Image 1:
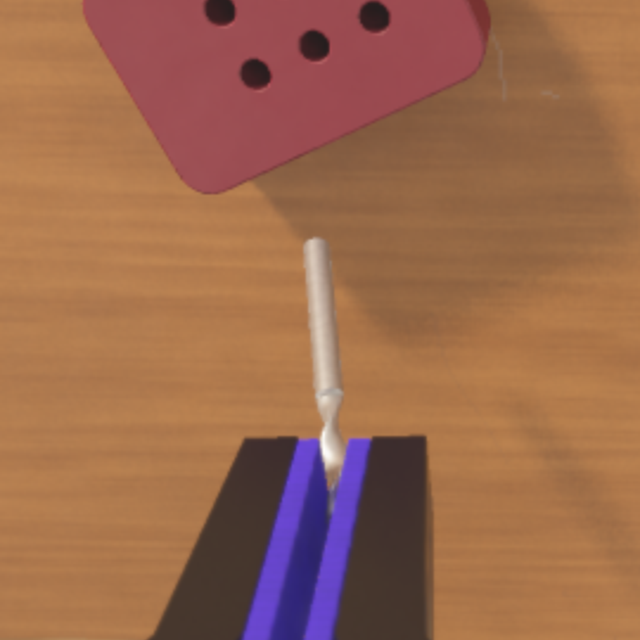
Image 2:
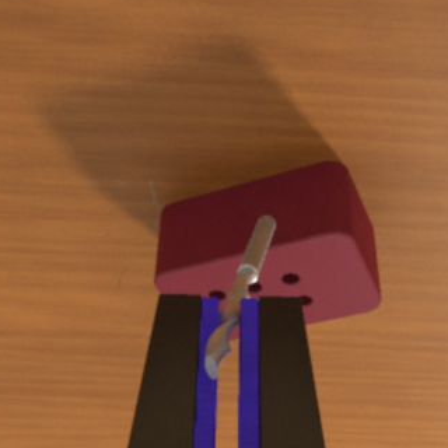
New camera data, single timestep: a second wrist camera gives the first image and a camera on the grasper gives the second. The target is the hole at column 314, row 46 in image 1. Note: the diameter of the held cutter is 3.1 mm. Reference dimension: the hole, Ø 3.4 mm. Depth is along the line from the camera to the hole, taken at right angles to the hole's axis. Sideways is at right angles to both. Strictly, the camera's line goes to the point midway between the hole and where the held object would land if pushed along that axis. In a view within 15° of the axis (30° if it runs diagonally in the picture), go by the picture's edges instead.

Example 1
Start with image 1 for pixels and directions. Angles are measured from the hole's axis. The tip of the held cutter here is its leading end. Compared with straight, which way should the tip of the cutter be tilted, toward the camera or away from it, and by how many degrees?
Away from the camera, 19°
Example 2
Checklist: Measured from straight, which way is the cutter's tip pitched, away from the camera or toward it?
The tip is pitched 19° toward the camera.
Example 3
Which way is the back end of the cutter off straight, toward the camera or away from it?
Away from the camera, by 19°.
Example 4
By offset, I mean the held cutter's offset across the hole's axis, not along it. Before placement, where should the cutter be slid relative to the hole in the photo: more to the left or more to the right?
It should be slid more to the left.
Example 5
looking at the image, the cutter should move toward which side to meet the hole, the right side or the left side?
the left side
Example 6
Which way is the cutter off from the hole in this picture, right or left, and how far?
Right, 11.6 mm
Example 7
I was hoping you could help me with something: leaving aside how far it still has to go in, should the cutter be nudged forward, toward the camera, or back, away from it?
forward
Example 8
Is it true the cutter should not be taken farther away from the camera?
Yes
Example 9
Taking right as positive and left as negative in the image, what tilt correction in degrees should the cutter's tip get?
24°
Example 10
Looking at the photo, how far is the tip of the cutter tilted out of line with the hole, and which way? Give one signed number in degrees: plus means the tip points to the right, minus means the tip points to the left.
-24°
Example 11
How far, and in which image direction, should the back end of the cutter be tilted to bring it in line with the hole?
24° to the left
